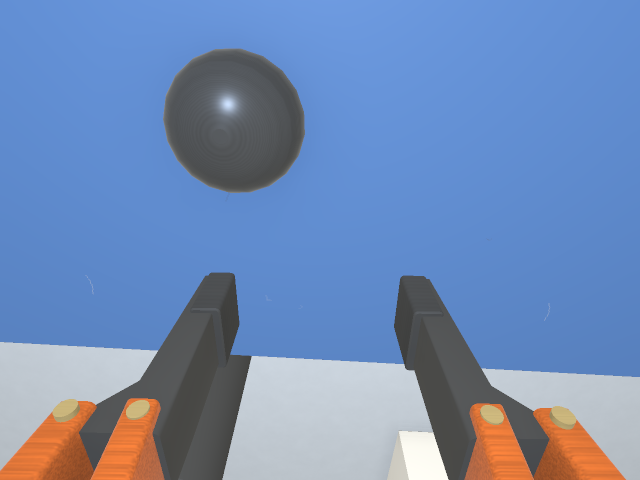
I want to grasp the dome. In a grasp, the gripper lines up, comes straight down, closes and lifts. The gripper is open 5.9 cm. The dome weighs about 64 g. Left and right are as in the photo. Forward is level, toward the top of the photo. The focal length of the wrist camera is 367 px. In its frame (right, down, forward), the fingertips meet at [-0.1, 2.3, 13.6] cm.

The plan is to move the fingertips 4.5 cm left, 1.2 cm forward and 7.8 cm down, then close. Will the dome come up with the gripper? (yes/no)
no

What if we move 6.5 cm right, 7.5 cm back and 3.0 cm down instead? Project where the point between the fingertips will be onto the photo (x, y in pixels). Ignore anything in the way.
[440, 385]

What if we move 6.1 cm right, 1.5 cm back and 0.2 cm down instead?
[472, 329]

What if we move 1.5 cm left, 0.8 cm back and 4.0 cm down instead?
[287, 266]

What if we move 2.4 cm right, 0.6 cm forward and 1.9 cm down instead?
[376, 262]

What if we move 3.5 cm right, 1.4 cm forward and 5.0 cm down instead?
[392, 216]

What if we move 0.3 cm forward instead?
[317, 293]

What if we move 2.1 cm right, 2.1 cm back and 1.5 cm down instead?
[366, 322]
